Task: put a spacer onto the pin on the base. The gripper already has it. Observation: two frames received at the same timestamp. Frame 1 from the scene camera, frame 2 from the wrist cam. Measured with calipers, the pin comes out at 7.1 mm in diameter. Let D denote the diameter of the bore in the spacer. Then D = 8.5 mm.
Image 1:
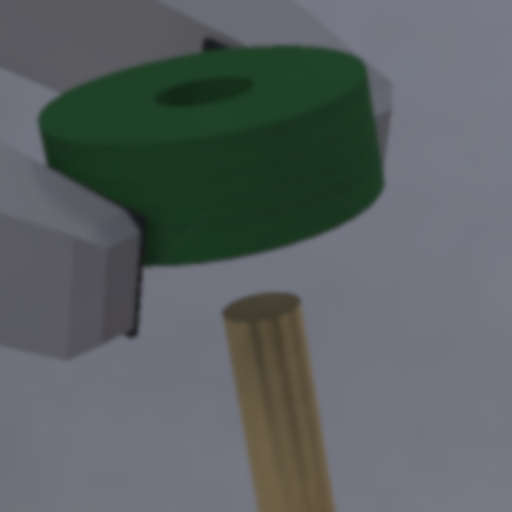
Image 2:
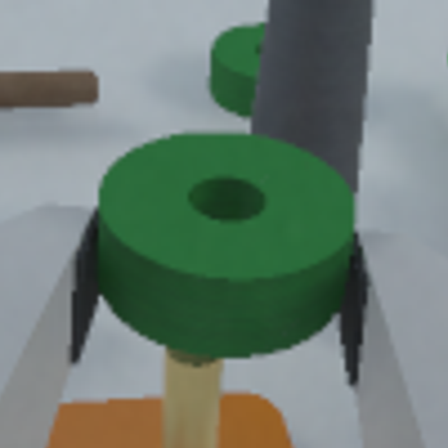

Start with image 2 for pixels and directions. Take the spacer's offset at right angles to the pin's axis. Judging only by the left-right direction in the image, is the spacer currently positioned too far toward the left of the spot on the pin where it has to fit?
No
